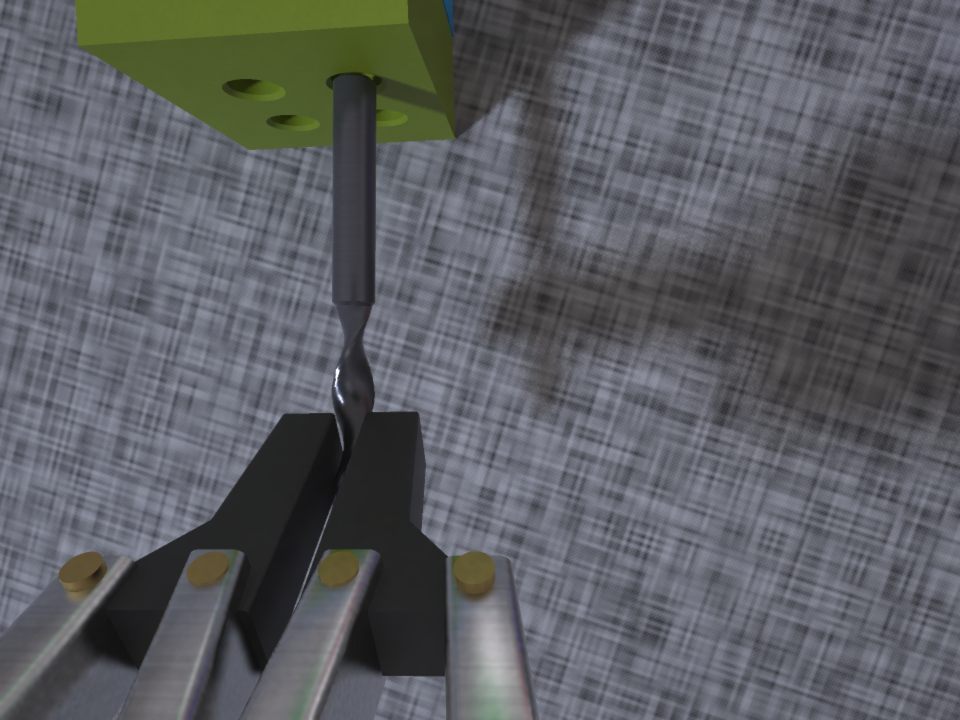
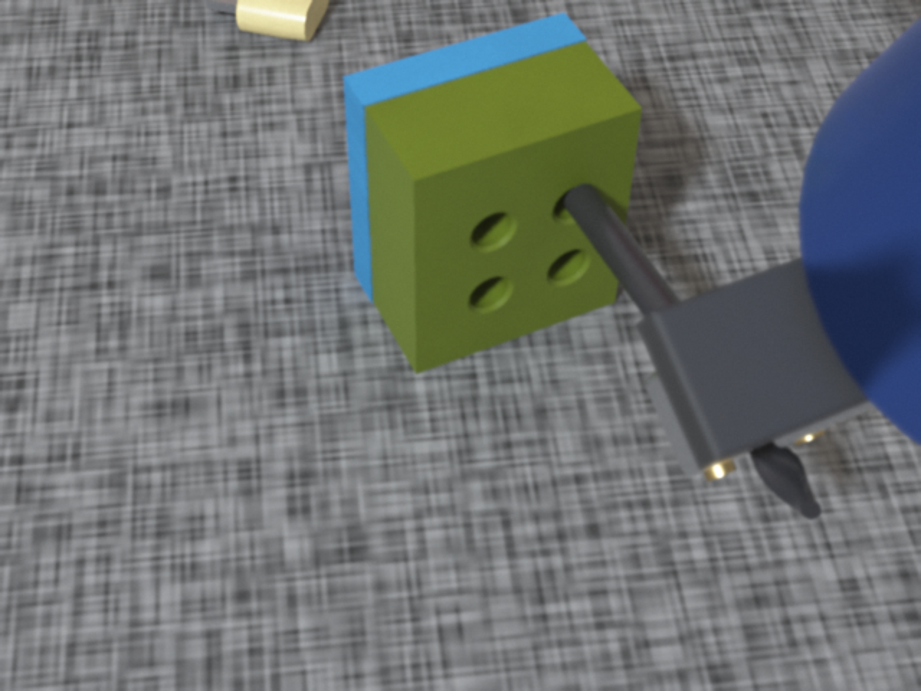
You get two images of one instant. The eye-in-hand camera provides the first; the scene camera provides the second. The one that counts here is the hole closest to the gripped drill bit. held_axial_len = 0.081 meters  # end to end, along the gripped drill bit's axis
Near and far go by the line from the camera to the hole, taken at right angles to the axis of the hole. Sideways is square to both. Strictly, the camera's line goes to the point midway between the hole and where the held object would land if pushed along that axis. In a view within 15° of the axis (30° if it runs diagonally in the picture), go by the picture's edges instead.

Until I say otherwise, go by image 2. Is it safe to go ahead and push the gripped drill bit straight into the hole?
Not yet. Swing the gripped drill bit's back end 3 degrees away from the camera, pivoting on its leading end. Move the gripped drill bit 2 mm left and 2 mm away from the camera. Then push it straight in.
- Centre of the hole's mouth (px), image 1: x=356, y=84
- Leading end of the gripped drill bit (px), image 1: x=354, y=80
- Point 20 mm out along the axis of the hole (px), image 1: x=361, y=206
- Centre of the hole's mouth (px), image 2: x=575, y=205
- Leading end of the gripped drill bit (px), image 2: x=578, y=195
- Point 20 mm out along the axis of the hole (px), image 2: x=626, y=273
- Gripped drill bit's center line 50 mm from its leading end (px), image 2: x=710, y=374
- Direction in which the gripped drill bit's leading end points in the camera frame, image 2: [-0.41, -0.67, 0.62]
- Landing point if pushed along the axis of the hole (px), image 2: x=577, y=194
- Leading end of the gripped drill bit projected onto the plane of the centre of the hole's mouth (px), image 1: x=354, y=78
